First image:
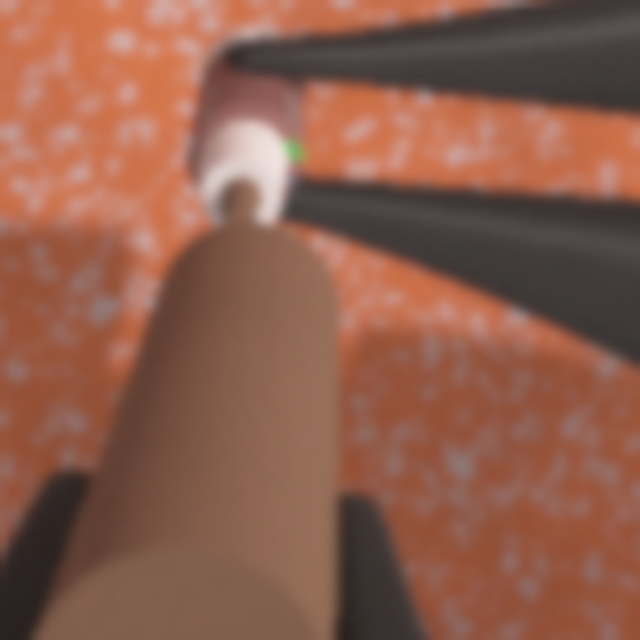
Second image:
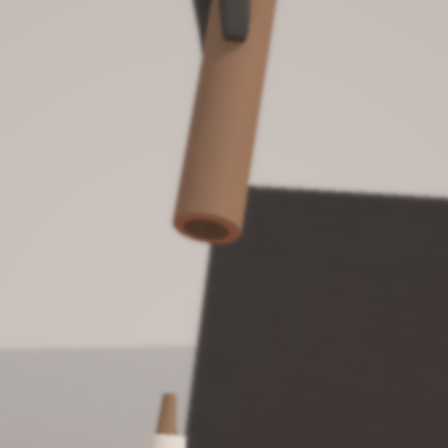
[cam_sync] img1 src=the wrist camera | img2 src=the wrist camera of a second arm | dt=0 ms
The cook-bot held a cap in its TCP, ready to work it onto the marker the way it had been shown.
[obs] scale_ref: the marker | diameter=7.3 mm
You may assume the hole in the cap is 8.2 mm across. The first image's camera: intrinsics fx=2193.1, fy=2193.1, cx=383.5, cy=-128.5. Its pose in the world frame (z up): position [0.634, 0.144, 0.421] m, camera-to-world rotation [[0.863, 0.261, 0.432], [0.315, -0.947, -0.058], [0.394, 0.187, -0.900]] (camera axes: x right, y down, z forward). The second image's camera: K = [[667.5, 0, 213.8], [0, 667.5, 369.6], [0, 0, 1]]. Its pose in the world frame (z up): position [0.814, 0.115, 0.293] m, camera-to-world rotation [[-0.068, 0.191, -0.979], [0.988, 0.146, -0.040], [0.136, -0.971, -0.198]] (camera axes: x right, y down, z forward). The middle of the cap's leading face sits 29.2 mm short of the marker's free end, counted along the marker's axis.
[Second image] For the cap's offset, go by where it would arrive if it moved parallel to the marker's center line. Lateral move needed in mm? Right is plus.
-3.8 mm
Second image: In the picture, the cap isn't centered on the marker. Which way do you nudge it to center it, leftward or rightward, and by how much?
Leftward, 3.8 mm
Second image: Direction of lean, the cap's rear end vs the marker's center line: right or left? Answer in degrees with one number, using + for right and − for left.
+5
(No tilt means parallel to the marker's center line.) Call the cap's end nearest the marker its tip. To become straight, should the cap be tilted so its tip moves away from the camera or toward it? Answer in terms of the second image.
It should be tilted so its tip moves away from the camera.
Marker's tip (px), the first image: (238, 224)
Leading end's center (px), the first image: (248, 311)
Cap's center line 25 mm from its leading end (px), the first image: (225, 434)
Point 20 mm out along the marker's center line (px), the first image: (229, 314)
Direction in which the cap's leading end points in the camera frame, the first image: [-0.01, -0.07, 1.00]
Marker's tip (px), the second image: (169, 394)
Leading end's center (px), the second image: (206, 229)
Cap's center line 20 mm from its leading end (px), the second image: (223, 128)
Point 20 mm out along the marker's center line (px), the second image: (179, 279)
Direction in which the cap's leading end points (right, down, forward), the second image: [-0.15, 0.97, -0.21]
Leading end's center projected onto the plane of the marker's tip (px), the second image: (192, 395)
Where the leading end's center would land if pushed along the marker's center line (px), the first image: (258, 180)
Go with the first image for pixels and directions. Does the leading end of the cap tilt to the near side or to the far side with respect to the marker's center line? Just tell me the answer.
Far side
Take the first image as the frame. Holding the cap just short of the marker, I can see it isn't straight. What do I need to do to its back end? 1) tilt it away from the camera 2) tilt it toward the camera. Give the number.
1
